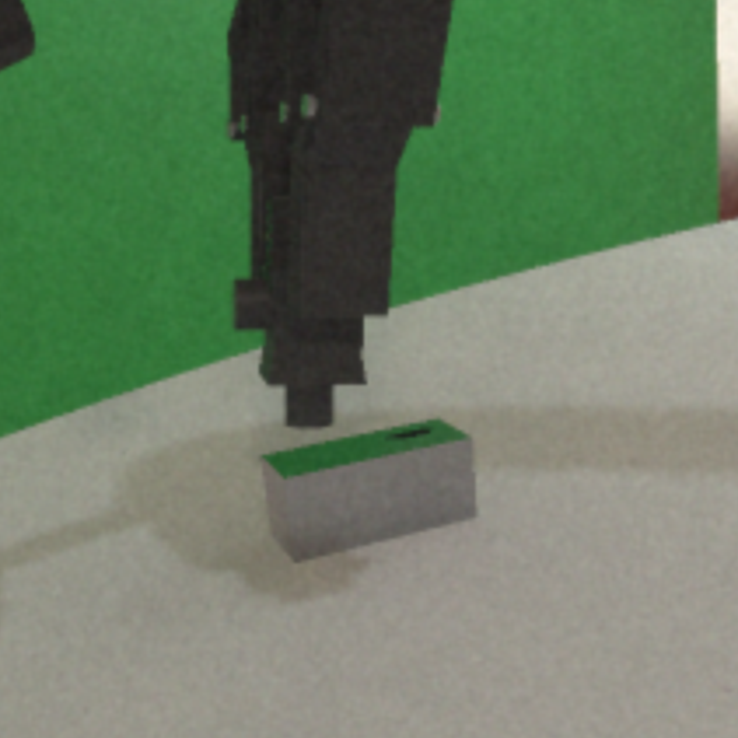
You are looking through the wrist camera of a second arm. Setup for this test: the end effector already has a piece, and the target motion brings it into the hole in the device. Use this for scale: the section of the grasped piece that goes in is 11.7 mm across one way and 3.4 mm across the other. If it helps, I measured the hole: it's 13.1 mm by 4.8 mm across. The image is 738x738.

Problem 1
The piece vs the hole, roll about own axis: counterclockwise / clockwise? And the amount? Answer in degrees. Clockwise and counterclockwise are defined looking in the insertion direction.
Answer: Can't tell exactly from this view: probably between 18° clockwise and 15° counterclockwise. A closer look or another angle would help.
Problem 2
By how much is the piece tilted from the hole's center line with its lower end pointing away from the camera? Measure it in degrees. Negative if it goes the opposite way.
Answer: -5
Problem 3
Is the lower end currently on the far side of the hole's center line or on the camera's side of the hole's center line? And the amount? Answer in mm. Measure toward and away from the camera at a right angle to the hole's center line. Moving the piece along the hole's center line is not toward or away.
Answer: Unclear from this view: somewhere between 28.0 mm to the camera's side and 15.0 mm to the camera's side. A closer look or another angle would help.
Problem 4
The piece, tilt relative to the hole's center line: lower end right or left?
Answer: left
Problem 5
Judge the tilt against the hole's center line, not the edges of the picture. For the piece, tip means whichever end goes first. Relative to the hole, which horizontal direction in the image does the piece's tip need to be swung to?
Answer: Right
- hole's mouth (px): (410, 434)
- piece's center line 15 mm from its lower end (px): (310, 362)
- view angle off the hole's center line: 72°
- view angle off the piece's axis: 78°
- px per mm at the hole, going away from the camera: 1.2
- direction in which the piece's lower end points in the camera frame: [-0.05, 0.94, 0.35]
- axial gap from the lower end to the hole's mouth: 10.5 mm
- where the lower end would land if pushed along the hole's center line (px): (315, 469)
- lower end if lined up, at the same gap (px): (407, 394)
